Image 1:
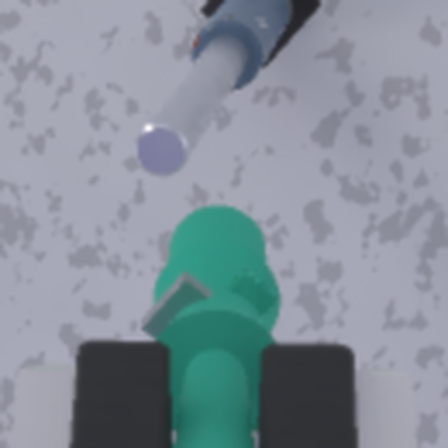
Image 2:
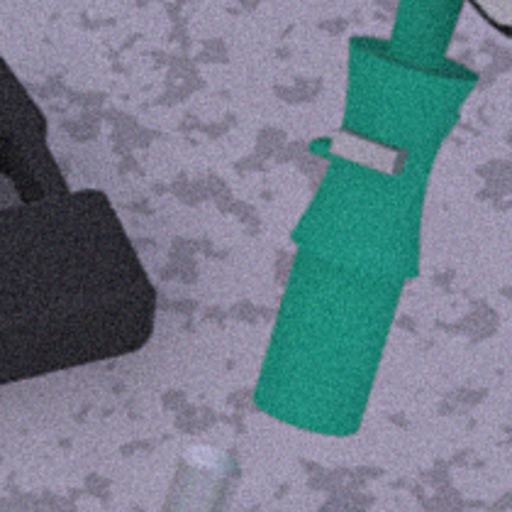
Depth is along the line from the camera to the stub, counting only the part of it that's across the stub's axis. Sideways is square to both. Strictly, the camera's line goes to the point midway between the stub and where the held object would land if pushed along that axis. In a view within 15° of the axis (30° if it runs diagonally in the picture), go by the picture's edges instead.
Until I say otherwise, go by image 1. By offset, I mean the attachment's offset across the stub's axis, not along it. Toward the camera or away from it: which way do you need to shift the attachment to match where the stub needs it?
Toward

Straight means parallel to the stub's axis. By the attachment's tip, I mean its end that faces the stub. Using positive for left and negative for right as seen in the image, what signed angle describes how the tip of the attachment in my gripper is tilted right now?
7°

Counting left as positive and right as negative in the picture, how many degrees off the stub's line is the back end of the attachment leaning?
-7°

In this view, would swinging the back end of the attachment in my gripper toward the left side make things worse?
No

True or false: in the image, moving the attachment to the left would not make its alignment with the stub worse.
True

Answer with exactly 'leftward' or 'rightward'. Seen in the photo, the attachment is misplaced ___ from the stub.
rightward
